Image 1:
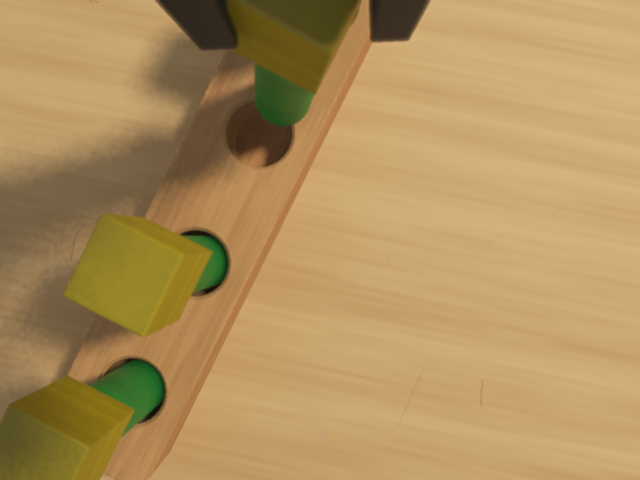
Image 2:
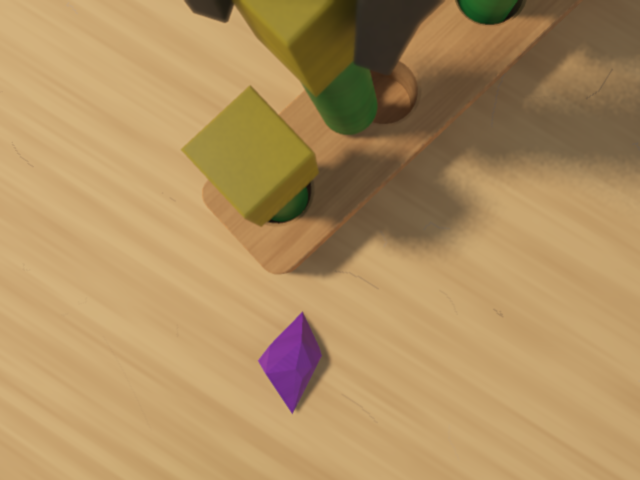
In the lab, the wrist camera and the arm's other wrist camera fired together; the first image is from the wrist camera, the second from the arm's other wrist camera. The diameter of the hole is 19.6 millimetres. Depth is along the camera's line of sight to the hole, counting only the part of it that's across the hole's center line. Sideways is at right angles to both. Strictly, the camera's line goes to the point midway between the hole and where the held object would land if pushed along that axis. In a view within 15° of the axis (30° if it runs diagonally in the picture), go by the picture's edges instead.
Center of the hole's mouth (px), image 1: (258, 133)
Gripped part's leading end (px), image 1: (282, 98)
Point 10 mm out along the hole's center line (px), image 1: (252, 125)
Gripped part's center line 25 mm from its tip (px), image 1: (288, 66)
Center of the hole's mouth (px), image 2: (384, 89)
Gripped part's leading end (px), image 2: (349, 107)
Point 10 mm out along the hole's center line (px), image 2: (387, 76)
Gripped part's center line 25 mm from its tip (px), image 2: (334, 71)
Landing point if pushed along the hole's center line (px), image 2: (348, 110)
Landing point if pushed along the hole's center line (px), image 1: (284, 101)
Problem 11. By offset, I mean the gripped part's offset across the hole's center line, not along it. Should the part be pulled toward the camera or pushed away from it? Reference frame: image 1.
pulled
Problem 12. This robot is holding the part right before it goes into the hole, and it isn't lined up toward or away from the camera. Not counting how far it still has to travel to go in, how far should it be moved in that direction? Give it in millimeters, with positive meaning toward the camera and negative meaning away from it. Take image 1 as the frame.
+4.4 mm
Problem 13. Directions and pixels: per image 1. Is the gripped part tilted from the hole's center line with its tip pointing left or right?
Left
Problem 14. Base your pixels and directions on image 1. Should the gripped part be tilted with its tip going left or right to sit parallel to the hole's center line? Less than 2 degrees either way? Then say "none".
Right
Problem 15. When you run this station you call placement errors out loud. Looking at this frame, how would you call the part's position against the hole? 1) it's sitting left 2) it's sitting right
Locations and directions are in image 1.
2
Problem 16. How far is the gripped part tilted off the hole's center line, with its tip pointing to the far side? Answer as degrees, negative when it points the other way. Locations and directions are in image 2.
0
